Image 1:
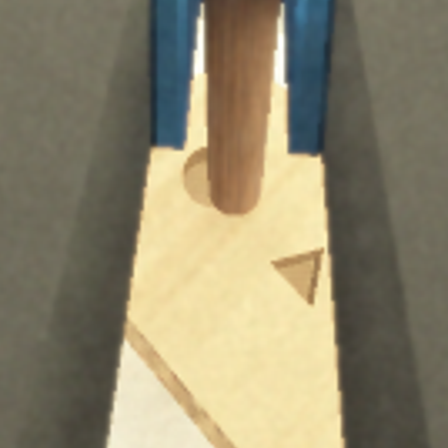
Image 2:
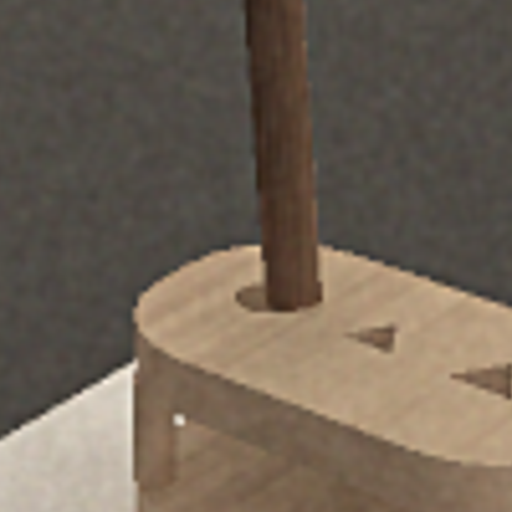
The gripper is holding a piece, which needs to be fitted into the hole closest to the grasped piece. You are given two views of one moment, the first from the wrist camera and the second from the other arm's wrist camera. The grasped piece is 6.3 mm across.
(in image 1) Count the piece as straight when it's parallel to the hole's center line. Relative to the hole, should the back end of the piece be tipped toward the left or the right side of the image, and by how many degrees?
Toward the right side, 4 degrees

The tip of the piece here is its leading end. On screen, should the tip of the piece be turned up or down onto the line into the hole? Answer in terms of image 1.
up

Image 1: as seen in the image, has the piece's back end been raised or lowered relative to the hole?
it's been raised.

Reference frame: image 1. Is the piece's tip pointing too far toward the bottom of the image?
Yes

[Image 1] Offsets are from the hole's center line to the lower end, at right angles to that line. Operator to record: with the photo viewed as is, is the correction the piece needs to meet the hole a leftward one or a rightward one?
Leftward

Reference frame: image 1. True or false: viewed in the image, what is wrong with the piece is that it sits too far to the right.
True

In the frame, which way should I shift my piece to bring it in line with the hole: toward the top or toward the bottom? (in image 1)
top

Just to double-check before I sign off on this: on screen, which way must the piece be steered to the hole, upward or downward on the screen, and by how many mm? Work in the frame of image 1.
Upward, 1.6 mm

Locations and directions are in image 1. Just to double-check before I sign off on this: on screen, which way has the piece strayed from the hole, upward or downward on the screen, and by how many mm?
Downward, 1.6 mm
